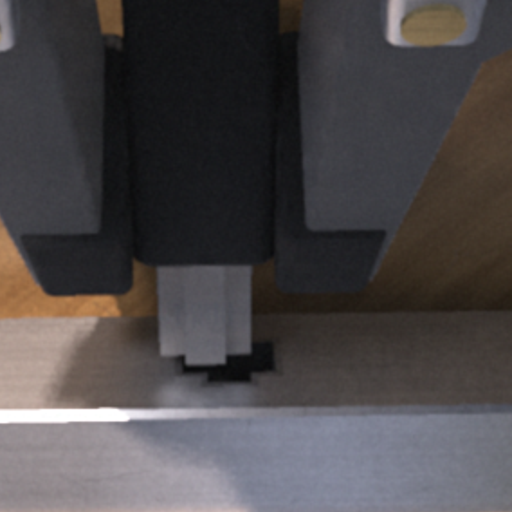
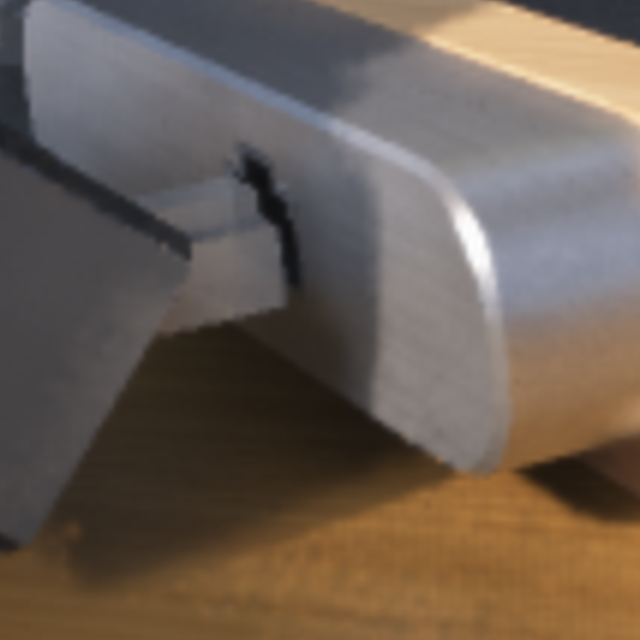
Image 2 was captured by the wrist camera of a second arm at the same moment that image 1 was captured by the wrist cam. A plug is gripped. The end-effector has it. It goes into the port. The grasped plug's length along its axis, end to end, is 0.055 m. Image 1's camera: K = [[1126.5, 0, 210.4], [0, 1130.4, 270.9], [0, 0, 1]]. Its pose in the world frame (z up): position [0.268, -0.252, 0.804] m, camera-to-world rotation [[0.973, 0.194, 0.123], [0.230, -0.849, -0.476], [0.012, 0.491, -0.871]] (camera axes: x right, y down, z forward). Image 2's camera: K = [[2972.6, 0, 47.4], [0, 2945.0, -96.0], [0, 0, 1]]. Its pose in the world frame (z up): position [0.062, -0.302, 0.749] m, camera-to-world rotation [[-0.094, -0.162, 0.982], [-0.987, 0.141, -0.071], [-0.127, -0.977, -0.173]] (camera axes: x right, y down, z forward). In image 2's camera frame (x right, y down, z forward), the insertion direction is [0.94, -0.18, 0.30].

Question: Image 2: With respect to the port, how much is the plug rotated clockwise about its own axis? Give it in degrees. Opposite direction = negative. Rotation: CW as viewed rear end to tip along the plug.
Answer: 0
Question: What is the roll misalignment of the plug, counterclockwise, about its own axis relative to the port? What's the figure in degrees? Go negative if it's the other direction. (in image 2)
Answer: 0
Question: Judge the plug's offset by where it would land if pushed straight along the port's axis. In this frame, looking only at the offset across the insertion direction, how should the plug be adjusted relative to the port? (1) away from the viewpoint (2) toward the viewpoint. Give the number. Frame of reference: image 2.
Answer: 1
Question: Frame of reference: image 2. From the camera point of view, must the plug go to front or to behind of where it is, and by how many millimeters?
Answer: To behind, 2.8 mm
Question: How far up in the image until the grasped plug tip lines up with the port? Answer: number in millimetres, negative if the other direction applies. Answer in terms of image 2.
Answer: 1.3
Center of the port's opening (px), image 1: (228, 357)
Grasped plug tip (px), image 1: (205, 341)
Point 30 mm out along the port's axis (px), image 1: (228, 147)
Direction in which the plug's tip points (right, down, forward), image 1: [0.01, 0.87, 0.49]
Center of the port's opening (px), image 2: (264, 228)
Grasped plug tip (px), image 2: (254, 247)
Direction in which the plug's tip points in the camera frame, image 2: [0.94, -0.18, 0.30]
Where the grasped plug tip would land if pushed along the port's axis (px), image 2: (280, 241)
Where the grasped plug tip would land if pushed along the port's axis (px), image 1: (205, 356)
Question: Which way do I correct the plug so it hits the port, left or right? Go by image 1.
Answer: right
